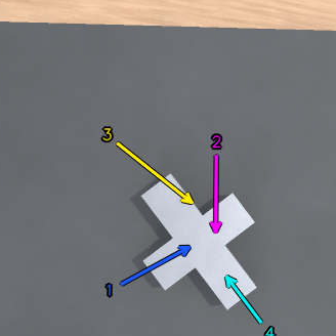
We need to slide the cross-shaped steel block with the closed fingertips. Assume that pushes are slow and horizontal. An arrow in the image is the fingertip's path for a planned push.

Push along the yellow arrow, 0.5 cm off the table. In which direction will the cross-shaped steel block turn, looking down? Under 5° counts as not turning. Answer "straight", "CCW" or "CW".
CW
